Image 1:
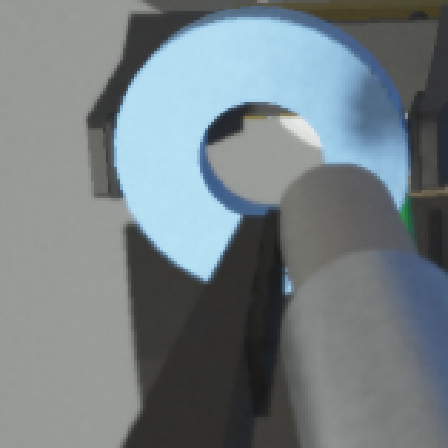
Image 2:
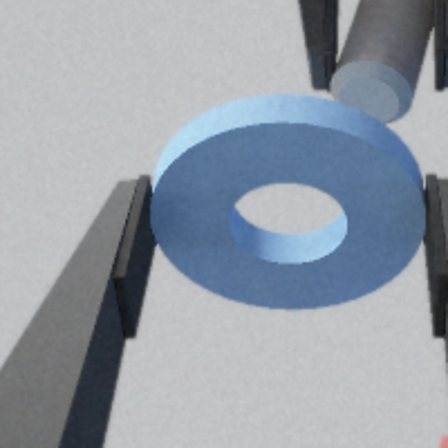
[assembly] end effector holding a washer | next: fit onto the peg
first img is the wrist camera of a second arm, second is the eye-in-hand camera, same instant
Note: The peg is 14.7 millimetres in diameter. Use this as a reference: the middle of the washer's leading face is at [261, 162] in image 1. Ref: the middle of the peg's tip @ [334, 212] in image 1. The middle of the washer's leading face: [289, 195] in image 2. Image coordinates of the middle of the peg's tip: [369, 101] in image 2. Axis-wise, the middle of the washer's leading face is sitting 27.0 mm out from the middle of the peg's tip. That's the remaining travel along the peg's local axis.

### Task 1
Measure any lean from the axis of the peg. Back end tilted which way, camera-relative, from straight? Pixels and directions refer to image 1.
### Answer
Away from the camera.

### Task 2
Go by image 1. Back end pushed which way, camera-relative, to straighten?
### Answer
Toward the camera.

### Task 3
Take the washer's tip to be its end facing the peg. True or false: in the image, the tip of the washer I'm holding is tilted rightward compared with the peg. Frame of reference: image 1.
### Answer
False

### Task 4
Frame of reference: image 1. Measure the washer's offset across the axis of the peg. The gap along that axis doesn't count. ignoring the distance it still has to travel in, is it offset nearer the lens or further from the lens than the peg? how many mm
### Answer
further from the lens, 1.8 mm

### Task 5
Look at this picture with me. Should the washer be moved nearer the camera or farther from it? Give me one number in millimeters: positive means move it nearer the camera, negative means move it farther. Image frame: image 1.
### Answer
+1.8 mm
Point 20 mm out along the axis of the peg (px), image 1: [315, 154]
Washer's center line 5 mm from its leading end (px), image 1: [266, 150]
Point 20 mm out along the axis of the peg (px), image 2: [343, 183]
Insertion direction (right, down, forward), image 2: [0.23, -0.74, 0.63]
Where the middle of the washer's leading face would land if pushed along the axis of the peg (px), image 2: [329, 82]
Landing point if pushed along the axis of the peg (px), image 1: [279, 240]

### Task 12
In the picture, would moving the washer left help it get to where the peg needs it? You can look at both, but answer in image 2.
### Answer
No

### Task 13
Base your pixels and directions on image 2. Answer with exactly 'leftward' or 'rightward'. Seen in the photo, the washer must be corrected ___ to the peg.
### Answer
rightward
